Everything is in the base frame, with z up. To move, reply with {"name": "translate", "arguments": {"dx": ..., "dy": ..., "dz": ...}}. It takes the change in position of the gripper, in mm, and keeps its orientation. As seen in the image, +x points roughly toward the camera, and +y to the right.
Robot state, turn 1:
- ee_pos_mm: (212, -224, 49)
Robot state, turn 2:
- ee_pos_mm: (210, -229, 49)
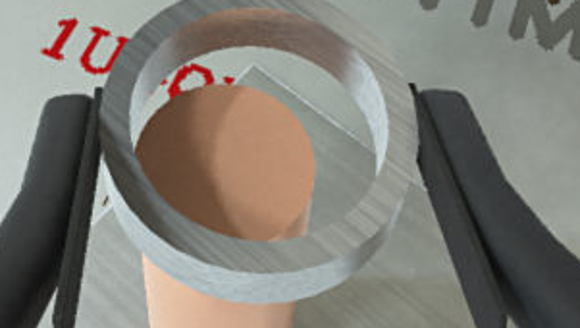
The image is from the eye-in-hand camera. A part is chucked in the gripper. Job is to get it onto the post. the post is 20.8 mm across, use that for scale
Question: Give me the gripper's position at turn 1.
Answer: (212, -224, 49)

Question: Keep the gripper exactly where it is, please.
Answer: {"name": "translate", "arguments": {"dx": 0, "dy": 0, "dz": 0}}

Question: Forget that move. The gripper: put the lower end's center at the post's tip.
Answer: {"name": "translate", "arguments": {"dx": 1, "dy": -4, "dz": -1}}
